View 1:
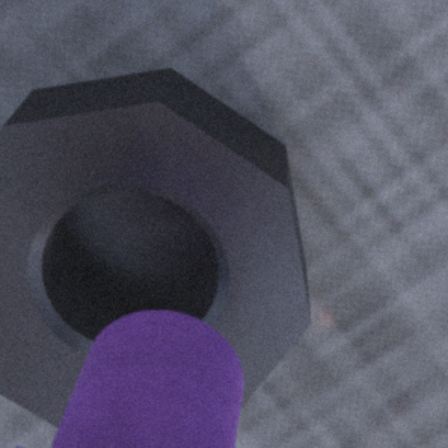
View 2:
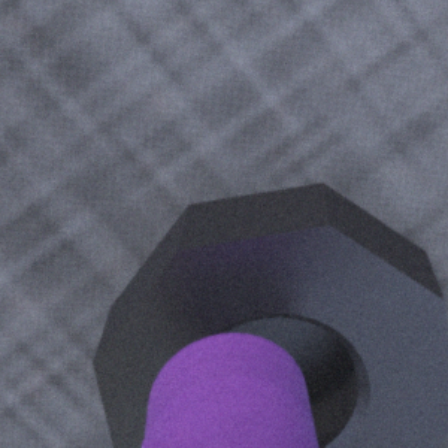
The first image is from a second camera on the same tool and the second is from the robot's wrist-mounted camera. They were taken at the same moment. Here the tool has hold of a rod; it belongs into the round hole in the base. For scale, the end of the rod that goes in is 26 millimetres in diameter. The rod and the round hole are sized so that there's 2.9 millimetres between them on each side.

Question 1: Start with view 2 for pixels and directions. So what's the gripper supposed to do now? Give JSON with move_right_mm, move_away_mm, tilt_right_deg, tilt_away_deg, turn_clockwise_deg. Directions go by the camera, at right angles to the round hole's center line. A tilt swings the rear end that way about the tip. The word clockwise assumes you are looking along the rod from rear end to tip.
{"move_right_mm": 8.0, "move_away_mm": 9.4, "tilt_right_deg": -4, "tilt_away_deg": 4, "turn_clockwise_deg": 0}
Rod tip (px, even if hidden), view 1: (166, 371)
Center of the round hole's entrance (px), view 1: (128, 278)
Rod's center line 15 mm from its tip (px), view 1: (148, 437)
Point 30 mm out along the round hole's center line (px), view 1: (97, 382)
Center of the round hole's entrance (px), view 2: (274, 399)
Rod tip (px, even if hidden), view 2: (228, 400)
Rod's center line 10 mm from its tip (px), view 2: (230, 435)
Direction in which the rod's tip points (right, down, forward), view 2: [-0.20, -0.21, 0.96]
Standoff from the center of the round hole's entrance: 13.6 mm
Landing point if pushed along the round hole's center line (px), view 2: (232, 355)
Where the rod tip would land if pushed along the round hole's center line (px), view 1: (174, 326)
